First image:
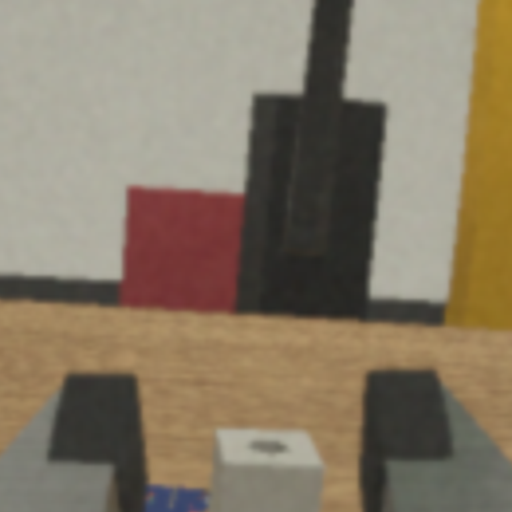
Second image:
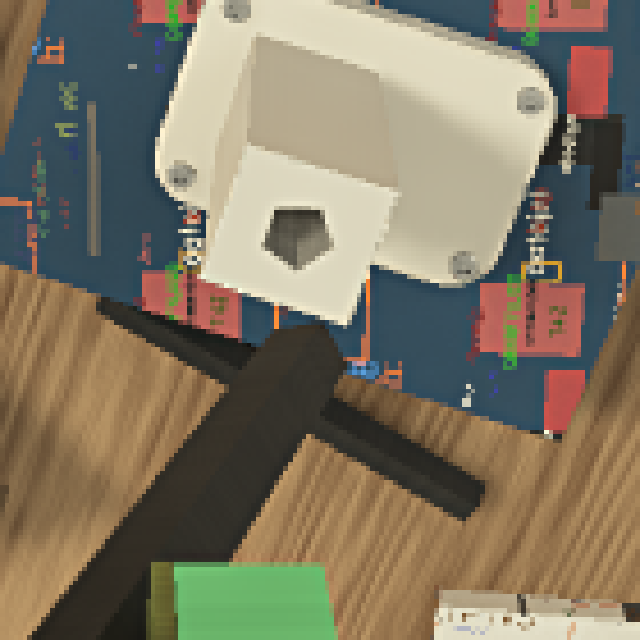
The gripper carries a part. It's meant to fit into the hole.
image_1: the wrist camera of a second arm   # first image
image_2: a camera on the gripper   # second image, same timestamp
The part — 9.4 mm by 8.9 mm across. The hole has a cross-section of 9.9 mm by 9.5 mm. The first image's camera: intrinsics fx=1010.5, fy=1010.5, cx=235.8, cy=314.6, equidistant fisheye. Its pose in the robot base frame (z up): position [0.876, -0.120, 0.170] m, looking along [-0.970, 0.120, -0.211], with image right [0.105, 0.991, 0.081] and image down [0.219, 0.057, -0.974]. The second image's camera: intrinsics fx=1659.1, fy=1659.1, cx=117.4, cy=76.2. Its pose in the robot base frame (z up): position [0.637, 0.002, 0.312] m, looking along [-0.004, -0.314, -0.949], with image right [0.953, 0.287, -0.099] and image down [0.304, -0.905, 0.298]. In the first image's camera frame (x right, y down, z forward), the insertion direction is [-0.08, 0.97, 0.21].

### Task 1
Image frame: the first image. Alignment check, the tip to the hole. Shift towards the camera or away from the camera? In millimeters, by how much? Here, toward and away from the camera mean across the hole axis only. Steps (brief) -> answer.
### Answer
The first image: tip at x=302, y=252, hole at x=268, y=446
The second image: tip at x=306, y=358, hole at x=298, y=237
Let g be the gap along the axis, d the offset away from the first image's camera, and s the offset to the right in the first image
s ≈ 3.5 mm
In the first image it looks 41.6 mm out along the axis: 0.94 g + 0.33 d = 41.6
In the second image it looks 0.8 mm across the axis (right is positive): -0.87 d + 0.49 s = 0.8
Solving: g = 43.9 mm, d = 1.1 mm
Answer: 1.1 mm towards

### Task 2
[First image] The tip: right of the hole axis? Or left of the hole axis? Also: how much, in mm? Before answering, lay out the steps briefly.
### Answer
Tip at x=302, y=252, hole at x=268, y=446
Gap along the axis ≈ 43.7 mm
Pushed straight in, it lands at x=283, y=446
Its miss has a component of 15.6 px right
Scale that way ≈ 4.5 px/mm
Offset = 15.6 / 4.5 = 3.5 mm
Answer: 3.5 mm right

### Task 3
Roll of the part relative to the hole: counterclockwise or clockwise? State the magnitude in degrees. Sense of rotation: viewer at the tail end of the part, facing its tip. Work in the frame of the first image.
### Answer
15 degrees counterclockwise

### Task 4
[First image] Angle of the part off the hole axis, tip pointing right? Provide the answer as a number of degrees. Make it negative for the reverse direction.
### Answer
-2

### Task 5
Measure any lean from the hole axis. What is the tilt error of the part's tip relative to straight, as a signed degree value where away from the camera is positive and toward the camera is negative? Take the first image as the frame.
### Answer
-15°
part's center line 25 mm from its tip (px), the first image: x=316, y=138
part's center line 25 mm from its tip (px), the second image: x=254, y=433
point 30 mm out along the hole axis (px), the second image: x=299, y=332
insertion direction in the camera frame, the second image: [0.10, -0.30, 0.95]
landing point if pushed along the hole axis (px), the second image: x=303, y=214
